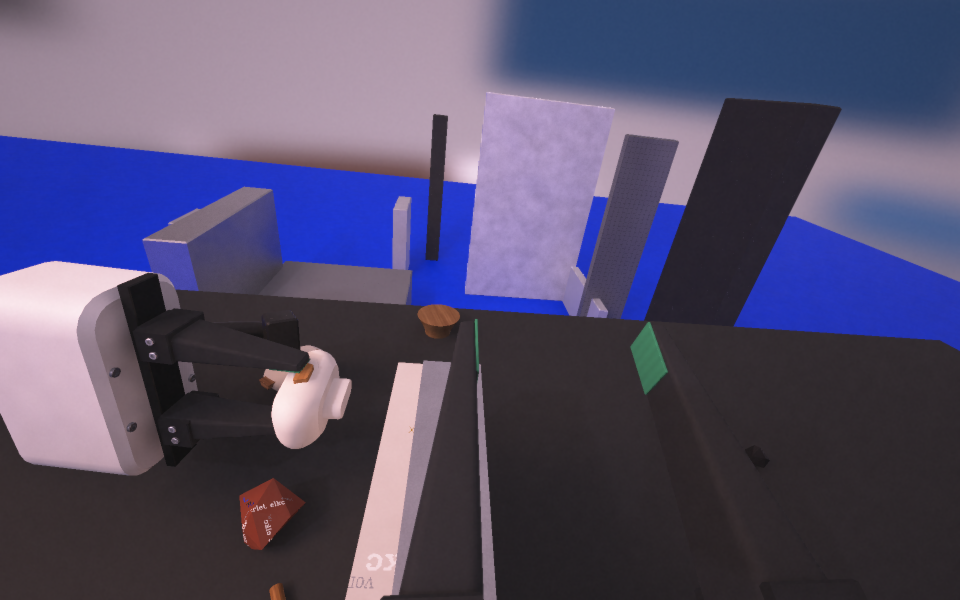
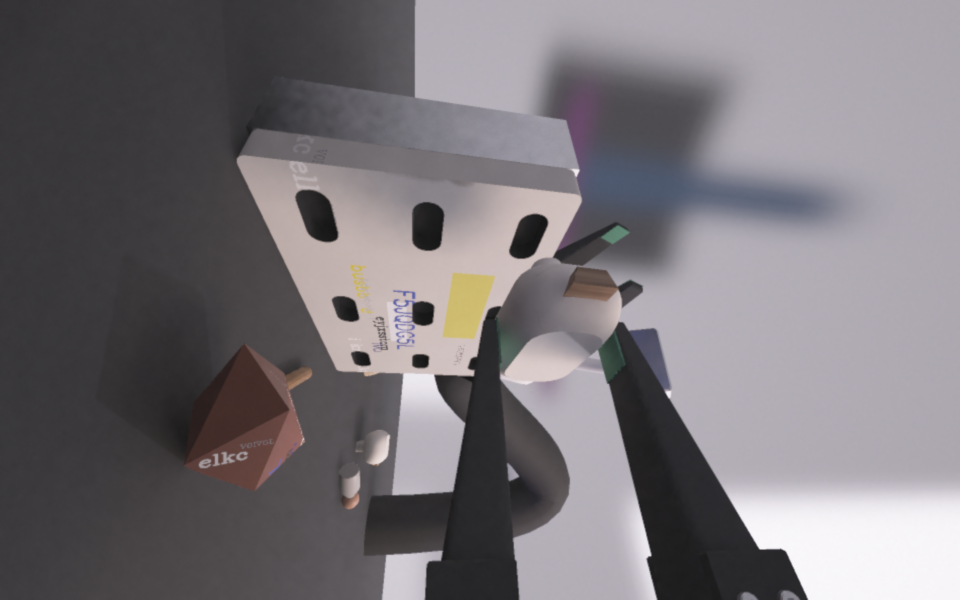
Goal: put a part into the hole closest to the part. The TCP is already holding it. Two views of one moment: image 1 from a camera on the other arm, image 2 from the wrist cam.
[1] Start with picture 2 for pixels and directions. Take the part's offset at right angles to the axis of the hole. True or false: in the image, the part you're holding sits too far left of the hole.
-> False

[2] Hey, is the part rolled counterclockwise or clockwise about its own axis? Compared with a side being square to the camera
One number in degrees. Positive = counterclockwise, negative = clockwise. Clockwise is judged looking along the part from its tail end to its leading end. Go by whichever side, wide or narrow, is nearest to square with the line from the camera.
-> -25

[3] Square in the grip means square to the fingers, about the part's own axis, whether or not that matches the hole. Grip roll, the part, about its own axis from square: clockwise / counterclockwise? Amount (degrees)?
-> 8 degrees clockwise

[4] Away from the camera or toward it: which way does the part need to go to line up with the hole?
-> away

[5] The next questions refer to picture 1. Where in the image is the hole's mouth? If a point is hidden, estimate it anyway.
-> (392, 409)

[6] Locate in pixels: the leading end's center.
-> (346, 398)

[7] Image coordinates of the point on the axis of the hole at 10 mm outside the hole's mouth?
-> (373, 408)

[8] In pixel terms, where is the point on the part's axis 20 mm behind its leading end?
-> (309, 396)

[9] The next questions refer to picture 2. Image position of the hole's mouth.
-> (527, 238)

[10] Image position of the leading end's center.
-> (538, 278)

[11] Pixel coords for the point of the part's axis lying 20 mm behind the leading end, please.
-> (544, 327)

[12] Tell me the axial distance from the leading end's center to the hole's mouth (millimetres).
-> 26.5

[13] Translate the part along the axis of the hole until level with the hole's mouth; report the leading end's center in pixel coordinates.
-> (530, 225)

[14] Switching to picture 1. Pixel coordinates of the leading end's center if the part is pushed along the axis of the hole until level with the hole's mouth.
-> (394, 401)
